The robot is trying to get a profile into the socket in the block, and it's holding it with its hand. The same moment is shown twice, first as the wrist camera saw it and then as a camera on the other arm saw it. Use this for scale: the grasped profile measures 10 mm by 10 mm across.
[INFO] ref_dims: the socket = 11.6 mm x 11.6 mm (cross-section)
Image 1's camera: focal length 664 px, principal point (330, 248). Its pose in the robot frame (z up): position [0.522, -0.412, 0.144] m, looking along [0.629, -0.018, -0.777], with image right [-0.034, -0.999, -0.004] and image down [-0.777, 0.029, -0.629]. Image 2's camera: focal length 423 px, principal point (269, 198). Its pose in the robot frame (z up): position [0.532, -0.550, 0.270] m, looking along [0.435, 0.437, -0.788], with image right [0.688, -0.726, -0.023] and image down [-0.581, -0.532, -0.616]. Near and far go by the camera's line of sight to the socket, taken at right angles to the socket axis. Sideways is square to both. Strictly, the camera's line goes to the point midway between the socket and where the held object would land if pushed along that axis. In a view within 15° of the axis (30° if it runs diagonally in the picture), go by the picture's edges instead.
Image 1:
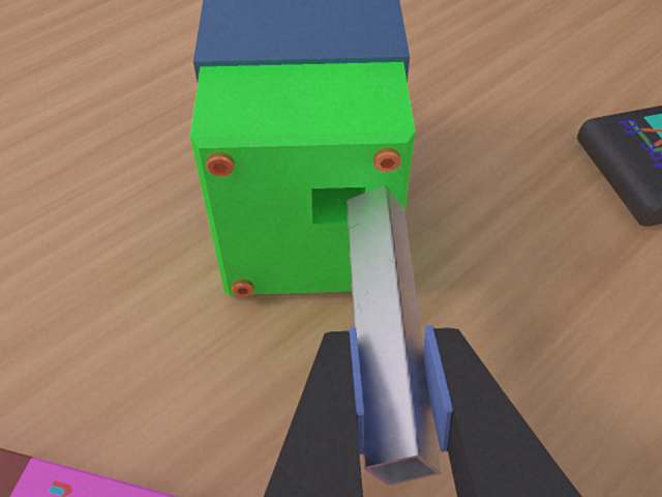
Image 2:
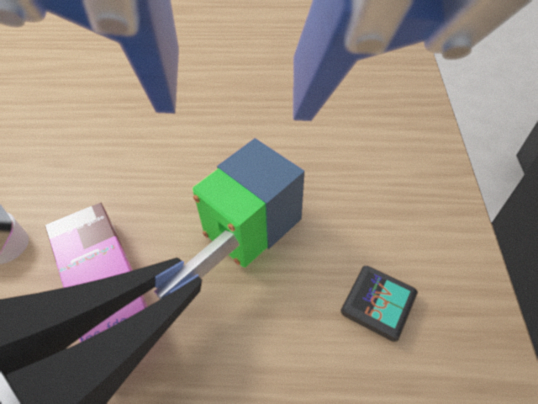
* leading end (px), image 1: (375, 206)
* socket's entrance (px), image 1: (338, 206)
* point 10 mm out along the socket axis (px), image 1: (340, 241)
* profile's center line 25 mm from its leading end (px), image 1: (385, 299)
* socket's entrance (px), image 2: (224, 230)
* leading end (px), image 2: (232, 237)
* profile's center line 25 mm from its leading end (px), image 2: (203, 262)
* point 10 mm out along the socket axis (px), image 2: (213, 239)
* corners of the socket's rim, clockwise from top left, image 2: (217, 220), (229, 230), (230, 240), (219, 230)
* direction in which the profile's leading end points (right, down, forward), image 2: [0.69, -0.58, 0.43]
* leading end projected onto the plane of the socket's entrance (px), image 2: (232, 237)
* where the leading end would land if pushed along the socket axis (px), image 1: (375, 205)
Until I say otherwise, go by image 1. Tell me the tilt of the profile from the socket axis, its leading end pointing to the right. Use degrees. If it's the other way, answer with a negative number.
0
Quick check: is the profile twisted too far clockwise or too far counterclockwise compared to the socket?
counterclockwise
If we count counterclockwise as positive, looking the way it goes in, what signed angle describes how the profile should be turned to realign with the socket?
-29°
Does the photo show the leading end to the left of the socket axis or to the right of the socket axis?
right
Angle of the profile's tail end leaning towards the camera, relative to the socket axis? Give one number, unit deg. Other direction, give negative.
0
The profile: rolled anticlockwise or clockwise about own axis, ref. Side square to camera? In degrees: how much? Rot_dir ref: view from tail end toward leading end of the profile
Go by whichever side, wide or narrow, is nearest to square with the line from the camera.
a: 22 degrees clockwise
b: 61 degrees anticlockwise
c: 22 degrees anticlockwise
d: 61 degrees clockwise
c
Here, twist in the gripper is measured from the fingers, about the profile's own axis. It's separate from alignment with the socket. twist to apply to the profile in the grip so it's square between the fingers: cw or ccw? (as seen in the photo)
cw
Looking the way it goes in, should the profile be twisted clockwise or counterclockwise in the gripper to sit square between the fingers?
It should be twisted clockwise in the gripper.
